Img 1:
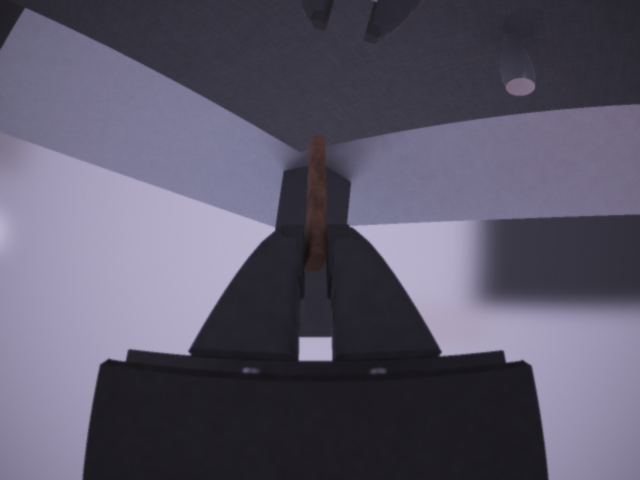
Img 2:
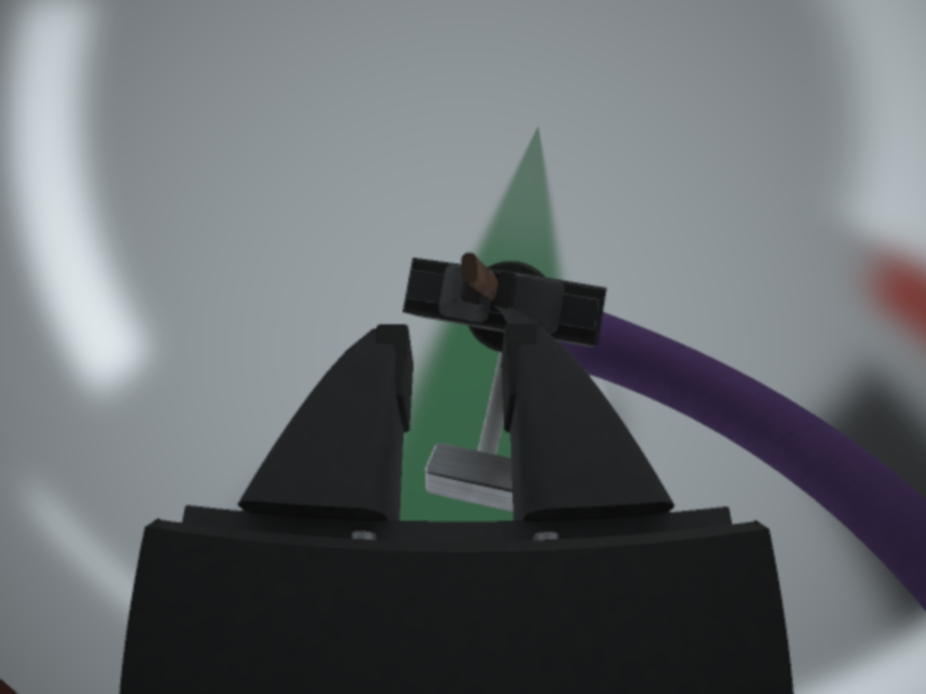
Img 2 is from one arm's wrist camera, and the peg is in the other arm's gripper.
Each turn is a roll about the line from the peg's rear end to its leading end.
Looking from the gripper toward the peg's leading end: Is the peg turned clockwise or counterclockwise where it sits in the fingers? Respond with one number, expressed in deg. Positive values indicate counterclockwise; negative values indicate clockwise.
-14.8
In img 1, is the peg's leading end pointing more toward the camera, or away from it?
Away
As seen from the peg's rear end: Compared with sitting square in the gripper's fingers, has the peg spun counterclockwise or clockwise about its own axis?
Clockwise
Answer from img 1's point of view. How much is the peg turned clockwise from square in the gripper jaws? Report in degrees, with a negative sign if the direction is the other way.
+14.8
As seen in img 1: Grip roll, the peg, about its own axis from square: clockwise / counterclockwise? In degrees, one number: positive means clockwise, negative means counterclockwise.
+14.8
